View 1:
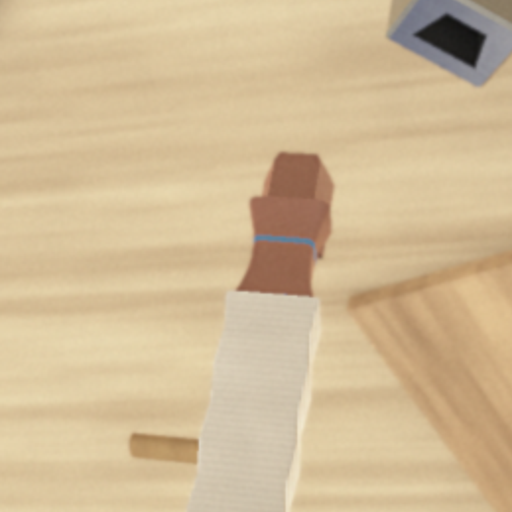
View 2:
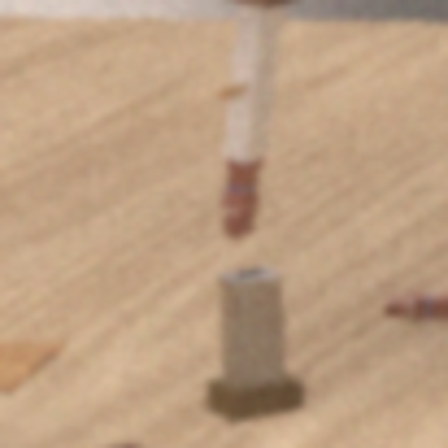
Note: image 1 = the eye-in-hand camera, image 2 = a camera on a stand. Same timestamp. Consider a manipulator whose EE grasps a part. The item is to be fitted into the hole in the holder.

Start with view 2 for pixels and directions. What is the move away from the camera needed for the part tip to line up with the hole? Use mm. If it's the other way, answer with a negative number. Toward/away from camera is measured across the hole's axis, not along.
14
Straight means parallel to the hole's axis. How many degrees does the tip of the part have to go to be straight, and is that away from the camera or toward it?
6°, toward the camera
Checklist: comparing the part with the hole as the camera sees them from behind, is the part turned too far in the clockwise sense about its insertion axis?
No
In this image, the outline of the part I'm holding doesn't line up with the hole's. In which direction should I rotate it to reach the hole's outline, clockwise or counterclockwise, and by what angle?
Clockwise, 30°.
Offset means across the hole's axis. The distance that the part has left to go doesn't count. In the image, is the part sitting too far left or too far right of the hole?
Left
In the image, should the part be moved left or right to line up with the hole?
Right
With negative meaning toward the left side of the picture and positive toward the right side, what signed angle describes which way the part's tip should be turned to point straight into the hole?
+8°
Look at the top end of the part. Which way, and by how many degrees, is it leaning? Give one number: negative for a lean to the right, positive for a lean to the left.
-8°
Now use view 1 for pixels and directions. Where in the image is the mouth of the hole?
(455, 38)
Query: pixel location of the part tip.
(299, 162)
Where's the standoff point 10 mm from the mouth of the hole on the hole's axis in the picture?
(445, 111)
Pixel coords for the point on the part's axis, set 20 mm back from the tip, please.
(268, 350)
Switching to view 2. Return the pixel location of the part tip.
(236, 235)
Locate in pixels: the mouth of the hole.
(250, 273)
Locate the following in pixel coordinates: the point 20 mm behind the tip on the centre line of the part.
(247, 136)
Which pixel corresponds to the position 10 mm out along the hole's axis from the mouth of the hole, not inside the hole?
(248, 223)
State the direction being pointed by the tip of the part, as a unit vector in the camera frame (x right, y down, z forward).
[-0.13, 0.98, 0.13]
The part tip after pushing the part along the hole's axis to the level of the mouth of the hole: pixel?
(238, 291)
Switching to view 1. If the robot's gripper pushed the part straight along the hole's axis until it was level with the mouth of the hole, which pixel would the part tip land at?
(316, 82)
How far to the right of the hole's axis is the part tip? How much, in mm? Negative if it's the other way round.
-12
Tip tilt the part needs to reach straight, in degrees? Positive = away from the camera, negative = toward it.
+10°
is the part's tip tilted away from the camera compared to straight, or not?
no
